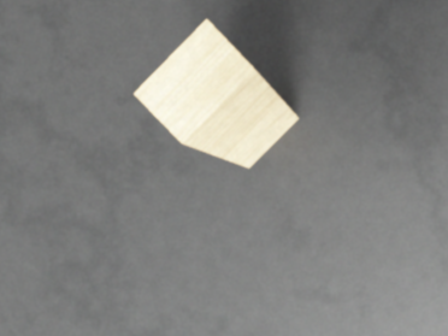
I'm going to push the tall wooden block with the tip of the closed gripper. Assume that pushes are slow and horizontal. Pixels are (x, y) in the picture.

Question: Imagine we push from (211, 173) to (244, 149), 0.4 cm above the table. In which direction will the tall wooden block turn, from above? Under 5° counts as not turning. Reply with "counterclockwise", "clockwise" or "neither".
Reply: counterclockwise
